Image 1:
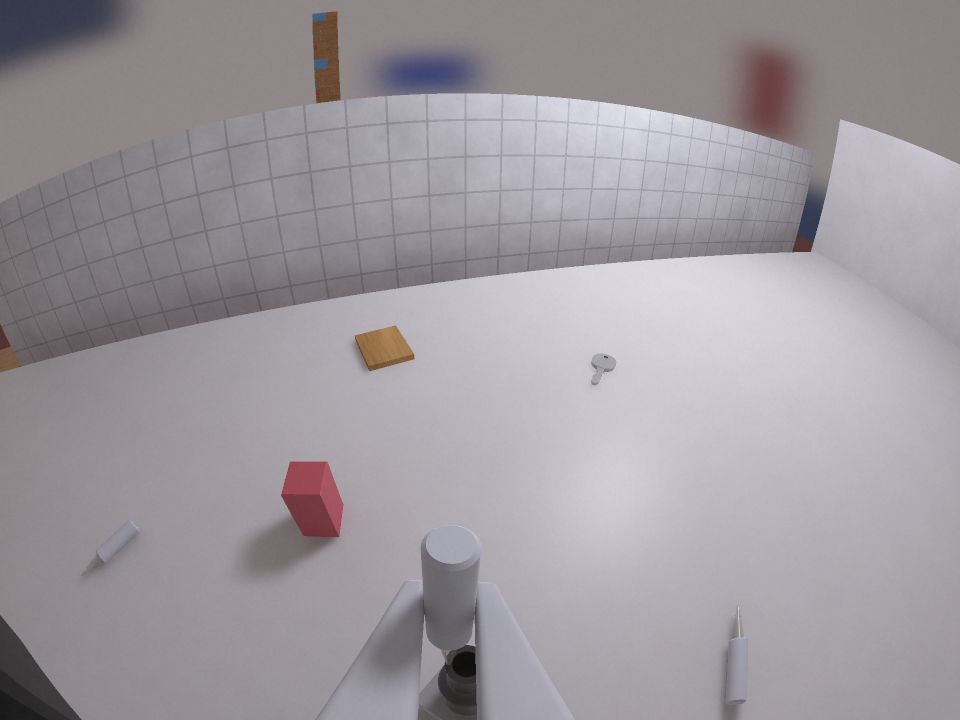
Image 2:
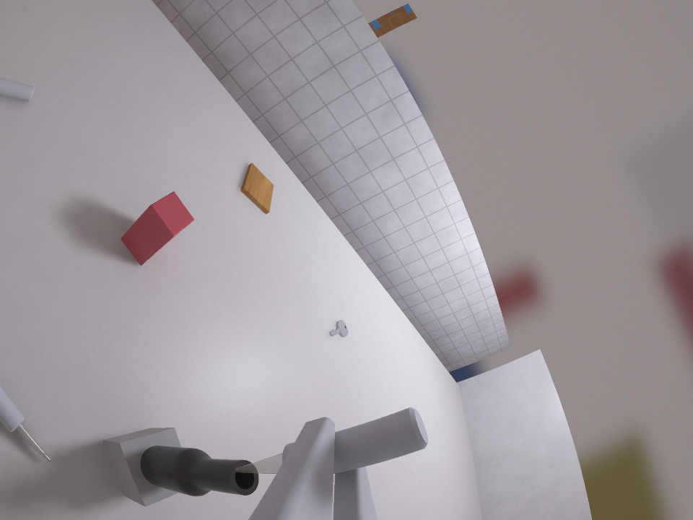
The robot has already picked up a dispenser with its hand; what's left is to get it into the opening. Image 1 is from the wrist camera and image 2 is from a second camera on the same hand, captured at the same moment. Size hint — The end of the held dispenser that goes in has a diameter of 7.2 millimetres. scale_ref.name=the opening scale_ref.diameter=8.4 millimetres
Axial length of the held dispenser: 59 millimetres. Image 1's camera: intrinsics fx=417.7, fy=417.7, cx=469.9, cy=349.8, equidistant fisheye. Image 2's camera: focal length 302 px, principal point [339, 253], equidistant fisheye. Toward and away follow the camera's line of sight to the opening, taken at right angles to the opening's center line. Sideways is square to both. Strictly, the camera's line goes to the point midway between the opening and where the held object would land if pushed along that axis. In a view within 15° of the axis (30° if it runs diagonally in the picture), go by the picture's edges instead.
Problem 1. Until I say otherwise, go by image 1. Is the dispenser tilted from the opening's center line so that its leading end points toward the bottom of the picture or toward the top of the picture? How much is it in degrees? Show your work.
Leading end at [448, 662]
50 mm back along its center line: [450, 570]
If it were straight, that would be at [437, 607]
The difference has a component of 38.1 px toward the top of the picture
At about 4.53 px/mm, that's 38.1 / 4.53 = 8.4 mm
Its tail end leans asin(8.4 / 50) = 10° that way, so its leading end points toward the bottom of the picture
Answer: 10 degrees down

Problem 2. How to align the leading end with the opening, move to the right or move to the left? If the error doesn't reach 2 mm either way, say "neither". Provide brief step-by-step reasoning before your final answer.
Leading end at [448, 662], opening at [466, 664]
Gap along the axis ≈ 1.5 mm
Pushed straight in, it lands at [448, 663]
Its miss has a component of 17.9 px to the left
Scale that way ≈ 3.47 px/mm
Offset = 17.9 / 3.47 = 5.2 mm
Answer: Right

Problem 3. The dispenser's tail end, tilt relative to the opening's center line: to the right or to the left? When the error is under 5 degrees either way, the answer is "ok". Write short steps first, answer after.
Leading end at [448, 662]
50 mm back along its center line: [450, 570]
If it were straight, that would be at [437, 607]
The difference has a component of 11.4 px to the right
At about 5.18 px/mm, that's 11.4 / 5.18 = 2.2 mm
Its tail end leans asin(2.2 / 50) = 3° that way, so its leading end points to the left
Answer: ok
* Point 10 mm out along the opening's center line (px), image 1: [466, 656]
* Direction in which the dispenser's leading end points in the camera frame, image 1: [-0.05, 0.91, 0.42]
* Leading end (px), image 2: [237, 470]
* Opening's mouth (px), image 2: [244, 477]
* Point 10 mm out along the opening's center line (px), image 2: [266, 478]
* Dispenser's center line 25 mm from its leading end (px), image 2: [303, 460]
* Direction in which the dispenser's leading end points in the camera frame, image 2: [-0.88, 0.44, 0.18]
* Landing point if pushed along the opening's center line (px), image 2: [234, 469]
